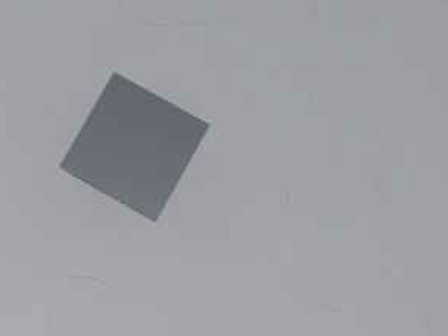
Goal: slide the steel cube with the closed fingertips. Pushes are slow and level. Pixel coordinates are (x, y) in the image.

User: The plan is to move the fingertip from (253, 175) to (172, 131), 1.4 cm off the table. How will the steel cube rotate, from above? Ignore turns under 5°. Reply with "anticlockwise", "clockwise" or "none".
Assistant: anticlockwise
